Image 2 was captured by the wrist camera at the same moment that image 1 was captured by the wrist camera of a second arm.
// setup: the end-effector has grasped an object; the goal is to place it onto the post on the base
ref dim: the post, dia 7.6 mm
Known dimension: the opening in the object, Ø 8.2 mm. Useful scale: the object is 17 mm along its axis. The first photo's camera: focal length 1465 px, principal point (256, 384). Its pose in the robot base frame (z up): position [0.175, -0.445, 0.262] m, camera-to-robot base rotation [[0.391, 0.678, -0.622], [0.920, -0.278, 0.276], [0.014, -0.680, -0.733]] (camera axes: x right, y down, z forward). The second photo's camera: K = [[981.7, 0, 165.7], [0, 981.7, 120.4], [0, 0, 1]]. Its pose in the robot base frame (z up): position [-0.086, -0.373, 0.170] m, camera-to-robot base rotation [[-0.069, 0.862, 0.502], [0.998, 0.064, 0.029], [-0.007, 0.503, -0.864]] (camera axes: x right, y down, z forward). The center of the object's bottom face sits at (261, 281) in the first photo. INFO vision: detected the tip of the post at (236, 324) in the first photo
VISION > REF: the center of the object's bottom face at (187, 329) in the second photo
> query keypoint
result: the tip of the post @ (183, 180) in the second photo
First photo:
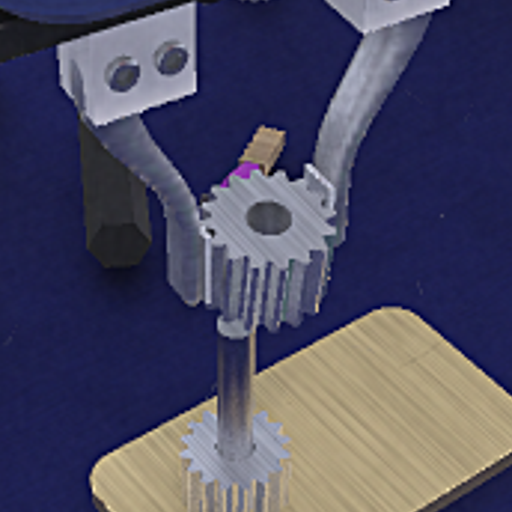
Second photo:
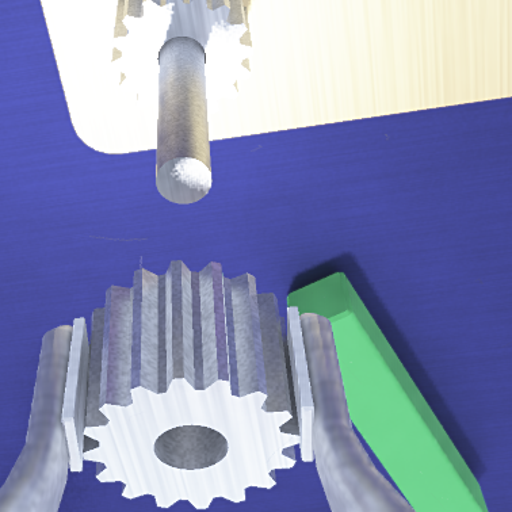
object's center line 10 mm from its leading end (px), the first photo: (265, 244)
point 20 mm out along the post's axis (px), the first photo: (236, 248)
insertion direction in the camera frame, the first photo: [-0.01, 0.68, 0.73]
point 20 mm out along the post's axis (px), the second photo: (185, 275)
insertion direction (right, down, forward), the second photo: [0.01, -0.50, 0.86]
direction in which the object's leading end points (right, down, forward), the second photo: [0.00, -0.60, 0.80]
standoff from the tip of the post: 19 mm
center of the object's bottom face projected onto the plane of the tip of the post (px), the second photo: (186, 235)
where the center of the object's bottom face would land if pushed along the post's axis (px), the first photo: (259, 354)
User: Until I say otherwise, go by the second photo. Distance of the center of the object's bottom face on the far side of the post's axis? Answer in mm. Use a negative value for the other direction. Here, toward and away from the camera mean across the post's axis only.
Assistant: 9
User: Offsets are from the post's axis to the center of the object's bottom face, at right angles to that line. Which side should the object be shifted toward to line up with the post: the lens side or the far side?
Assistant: the lens side
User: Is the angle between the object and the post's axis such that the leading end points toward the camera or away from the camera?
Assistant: toward
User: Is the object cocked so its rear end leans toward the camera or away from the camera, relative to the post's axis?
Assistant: away
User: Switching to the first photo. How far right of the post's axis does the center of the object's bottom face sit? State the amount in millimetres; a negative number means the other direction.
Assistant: 5
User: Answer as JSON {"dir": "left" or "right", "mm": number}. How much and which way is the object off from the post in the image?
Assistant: {"dir": "right", "mm": 5}
